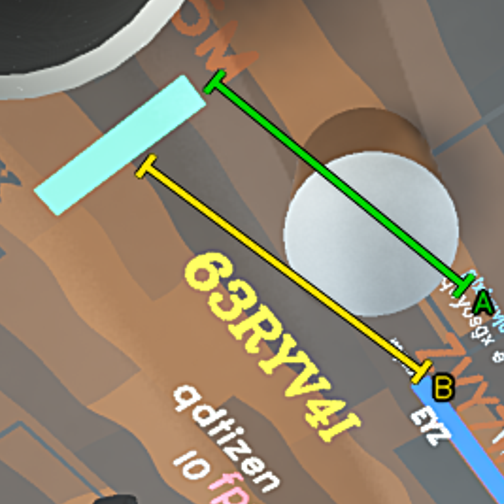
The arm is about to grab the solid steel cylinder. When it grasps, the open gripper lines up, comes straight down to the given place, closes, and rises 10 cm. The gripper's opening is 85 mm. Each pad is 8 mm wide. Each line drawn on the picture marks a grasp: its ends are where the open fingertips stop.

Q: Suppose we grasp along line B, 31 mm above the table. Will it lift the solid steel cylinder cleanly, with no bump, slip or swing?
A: No.
